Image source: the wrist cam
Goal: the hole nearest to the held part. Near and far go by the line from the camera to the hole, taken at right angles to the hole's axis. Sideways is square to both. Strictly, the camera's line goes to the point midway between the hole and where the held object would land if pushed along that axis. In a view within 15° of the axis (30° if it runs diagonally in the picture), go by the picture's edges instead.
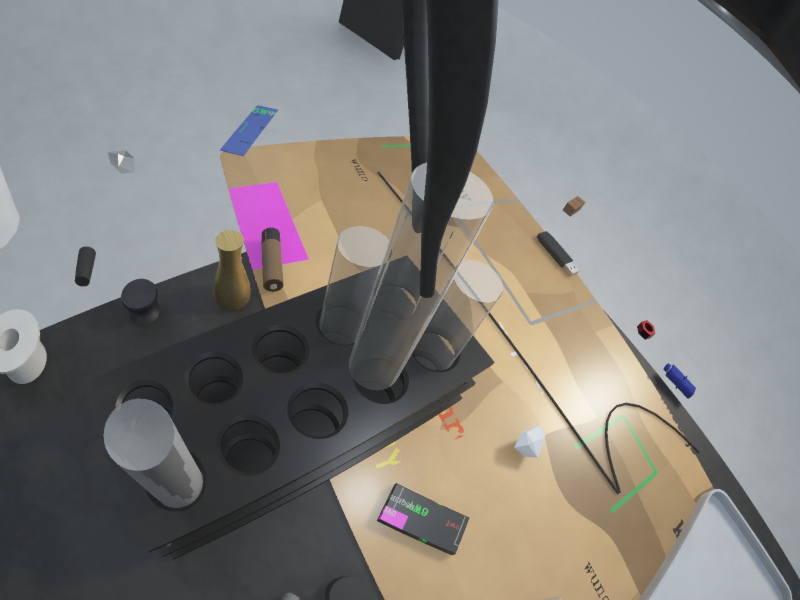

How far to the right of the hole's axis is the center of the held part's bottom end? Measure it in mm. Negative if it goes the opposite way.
-5.3

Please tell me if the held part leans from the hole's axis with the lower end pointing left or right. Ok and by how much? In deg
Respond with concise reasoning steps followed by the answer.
Lower end at (373, 367)
50 mm back along its center line: (400, 307)
If it were straight, that would be at (402, 305)
The difference has a component of 0.5 px left
At about 2.66 px/mm, that's 0.5 / 2.66 = 0.2 mm
Its top leans asin(0.2 / 50) = 0° that way
Final answer: 0 deg

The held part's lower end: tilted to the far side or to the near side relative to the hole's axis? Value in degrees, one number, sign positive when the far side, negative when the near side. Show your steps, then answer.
Lower end at (373, 367)
50 mm back along its center line: (400, 307)
If it were straight, that would be at (402, 305)
The difference has a component of 3.1 px to the near side
At about 2.05 px/mm, that's 3.1 / 2.05 = 1.5 mm
Its top leans asin(1.5 / 50) = 2° that way, so its lower end points to the far side
Final answer: 2

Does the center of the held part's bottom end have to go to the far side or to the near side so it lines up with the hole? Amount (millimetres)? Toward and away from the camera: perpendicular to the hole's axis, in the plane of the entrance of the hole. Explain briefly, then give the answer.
Lower end at (373, 367), hole at (381, 377)
Gap along the axis ≈ 16.6 mm
Pushed straight in, it lands at (366, 382)
Its miss has a component of 11.0 px to the near side
Scale that way ≈ 1.72 px/mm
Offset = 11.0 / 1.72 = 6.4 mm
Final answer: 6.4 mm to the far side
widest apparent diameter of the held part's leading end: 46 px
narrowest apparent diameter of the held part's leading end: 40 px
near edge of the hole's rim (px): (371, 397)
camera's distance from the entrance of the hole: 22.5 cm
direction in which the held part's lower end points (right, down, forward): [-0.24, 0.57, 0.79]
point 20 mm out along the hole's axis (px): (390, 358)
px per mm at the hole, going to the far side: 1.7
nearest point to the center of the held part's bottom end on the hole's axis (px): (389, 362)
